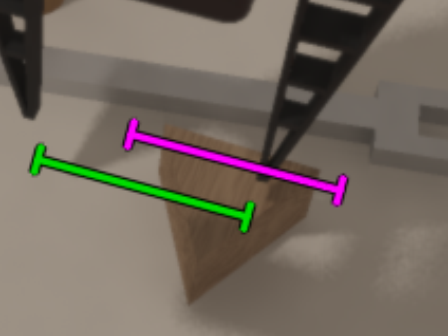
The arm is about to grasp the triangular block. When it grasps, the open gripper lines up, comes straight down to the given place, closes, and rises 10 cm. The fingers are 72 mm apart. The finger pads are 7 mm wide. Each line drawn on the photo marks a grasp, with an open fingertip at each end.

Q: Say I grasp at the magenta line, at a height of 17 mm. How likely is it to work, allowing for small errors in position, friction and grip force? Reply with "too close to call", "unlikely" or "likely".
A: likely
